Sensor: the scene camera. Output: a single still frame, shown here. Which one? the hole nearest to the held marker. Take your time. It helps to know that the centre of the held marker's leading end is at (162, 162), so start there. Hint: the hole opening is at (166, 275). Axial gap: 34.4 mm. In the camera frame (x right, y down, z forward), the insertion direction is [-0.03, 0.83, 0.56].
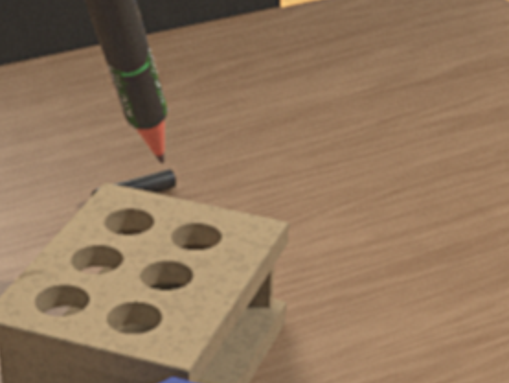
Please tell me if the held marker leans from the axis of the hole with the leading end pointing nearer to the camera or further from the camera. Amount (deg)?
24 degrees further
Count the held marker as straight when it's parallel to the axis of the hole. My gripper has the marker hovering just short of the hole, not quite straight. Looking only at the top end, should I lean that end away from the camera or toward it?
Away from the camera.
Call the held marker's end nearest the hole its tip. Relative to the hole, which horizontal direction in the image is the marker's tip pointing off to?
Right
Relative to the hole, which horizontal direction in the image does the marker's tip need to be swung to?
Left
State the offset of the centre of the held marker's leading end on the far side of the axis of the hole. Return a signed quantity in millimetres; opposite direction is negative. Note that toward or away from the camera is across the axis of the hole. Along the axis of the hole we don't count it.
3.2
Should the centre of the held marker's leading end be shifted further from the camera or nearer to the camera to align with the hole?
nearer
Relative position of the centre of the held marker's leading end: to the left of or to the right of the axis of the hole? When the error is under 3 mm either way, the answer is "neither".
neither
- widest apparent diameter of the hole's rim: 54 px
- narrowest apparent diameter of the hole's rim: 30 px
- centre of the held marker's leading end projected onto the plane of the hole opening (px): (164, 269)
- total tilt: 25 degrees
